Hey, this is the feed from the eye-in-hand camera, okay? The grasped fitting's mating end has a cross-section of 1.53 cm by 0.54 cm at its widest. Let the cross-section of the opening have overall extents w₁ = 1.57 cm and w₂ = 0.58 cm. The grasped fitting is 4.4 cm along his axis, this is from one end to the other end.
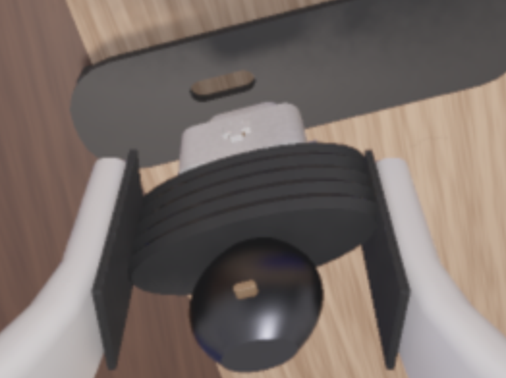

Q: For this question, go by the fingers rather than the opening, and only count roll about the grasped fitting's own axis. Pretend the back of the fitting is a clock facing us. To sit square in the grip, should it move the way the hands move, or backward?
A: It should move the way the hands move, 15°.

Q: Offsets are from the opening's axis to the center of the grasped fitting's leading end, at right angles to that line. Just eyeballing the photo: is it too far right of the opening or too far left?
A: It's too far right.

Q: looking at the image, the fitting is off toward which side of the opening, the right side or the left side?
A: the right side

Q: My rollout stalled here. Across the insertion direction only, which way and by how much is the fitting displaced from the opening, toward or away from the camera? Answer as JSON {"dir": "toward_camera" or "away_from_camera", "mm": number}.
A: {"dir": "toward_camera", "mm": 5.4}

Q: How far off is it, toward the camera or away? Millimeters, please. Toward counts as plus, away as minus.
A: +5.4 mm

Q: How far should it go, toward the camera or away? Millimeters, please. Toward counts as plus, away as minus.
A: -5.4 mm
